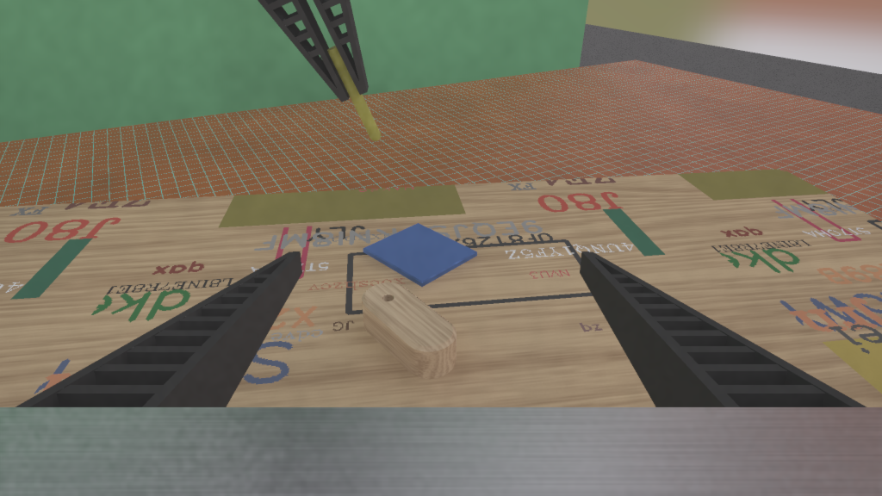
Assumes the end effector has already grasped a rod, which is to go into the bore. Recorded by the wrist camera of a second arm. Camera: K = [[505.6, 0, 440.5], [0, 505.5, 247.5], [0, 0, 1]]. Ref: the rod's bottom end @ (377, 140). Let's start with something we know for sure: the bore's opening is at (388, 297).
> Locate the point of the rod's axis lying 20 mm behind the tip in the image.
(353, 91)
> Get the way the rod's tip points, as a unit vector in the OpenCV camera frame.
[0.35, 0.75, 0.56]
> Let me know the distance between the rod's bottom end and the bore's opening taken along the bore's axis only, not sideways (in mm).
68
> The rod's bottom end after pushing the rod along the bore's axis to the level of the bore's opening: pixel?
(386, 286)
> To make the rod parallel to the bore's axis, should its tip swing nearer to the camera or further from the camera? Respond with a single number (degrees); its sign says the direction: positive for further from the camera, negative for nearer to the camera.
-2.8
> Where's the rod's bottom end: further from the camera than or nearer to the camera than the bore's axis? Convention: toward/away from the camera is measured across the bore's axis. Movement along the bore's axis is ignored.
Further
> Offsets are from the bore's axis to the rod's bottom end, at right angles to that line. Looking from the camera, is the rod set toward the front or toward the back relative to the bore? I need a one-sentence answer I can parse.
It is set toward the back.
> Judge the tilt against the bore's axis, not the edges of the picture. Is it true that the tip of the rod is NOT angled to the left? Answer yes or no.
yes
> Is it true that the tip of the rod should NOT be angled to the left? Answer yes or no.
no
